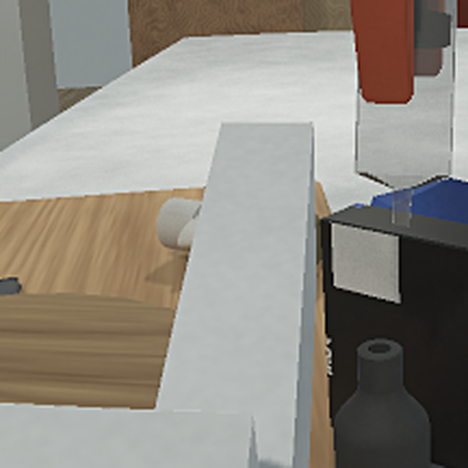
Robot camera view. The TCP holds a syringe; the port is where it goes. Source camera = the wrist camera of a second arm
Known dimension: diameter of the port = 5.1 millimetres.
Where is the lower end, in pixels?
[400, 227]

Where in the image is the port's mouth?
[379, 348]

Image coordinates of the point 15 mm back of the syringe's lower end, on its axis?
[403, 155]

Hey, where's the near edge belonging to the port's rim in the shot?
[379, 353]

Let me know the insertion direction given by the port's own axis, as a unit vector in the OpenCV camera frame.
[0.04, 0.96, 0.29]

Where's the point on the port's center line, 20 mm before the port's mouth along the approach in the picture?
[377, 264]

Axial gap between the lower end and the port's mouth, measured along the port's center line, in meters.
0.0285 m

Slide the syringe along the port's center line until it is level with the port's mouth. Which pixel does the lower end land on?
[403, 349]

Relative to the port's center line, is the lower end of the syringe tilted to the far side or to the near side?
near side

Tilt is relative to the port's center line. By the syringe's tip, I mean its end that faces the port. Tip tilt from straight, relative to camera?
15° toward the camera.
